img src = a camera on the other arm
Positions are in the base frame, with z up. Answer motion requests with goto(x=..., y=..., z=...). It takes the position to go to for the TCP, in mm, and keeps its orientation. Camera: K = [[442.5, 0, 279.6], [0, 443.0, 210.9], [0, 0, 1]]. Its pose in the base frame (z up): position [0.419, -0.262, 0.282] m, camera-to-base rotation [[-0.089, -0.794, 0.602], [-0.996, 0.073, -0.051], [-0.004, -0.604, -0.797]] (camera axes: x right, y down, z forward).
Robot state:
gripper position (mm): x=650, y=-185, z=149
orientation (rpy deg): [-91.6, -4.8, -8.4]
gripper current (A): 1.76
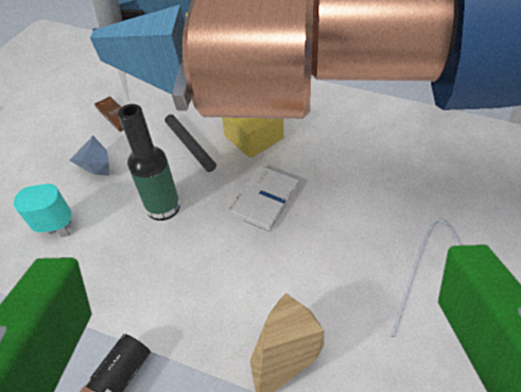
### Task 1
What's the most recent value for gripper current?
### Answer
1.76 A

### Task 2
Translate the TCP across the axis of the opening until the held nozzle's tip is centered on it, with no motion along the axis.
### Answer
goto(x=650, y=-184, z=149)
